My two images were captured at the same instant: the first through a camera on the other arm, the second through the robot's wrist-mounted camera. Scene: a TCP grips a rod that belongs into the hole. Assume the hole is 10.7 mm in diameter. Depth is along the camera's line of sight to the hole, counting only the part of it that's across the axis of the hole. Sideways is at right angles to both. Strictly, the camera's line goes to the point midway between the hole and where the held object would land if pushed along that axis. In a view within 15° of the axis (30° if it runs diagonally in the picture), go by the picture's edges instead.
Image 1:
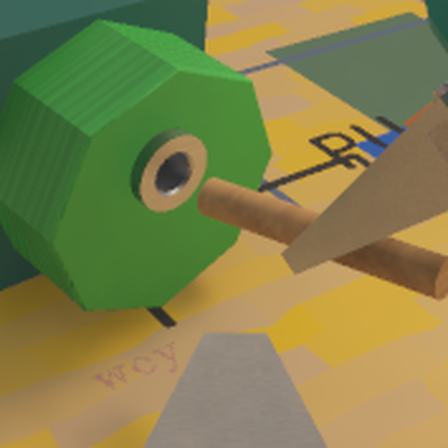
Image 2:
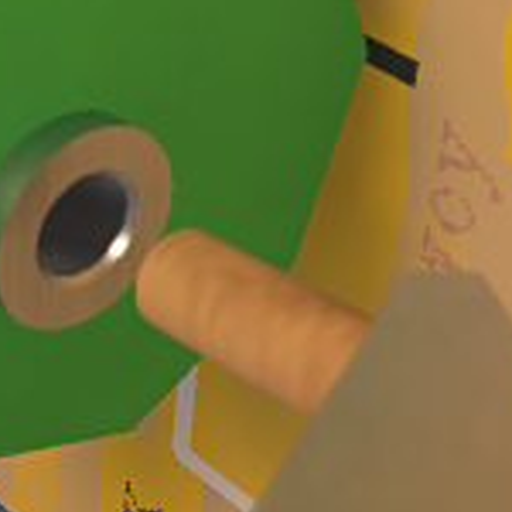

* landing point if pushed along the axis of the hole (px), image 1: (176, 173)
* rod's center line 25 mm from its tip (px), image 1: (295, 226)
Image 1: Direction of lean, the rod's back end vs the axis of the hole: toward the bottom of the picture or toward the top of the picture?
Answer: up
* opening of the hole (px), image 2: (88, 228)
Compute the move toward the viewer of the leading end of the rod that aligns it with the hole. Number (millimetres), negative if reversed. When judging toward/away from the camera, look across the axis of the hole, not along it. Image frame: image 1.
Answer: 0
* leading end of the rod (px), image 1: (209, 196)
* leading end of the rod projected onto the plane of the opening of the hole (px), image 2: (88, 222)
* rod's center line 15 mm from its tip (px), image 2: (284, 337)
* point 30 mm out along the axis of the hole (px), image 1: (257, 232)
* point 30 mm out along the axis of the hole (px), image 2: (324, 374)
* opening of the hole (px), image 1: (174, 173)
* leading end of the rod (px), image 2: (180, 278)
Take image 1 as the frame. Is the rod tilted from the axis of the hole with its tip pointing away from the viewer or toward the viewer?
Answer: toward
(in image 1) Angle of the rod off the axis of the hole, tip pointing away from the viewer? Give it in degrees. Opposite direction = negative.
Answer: -1.9
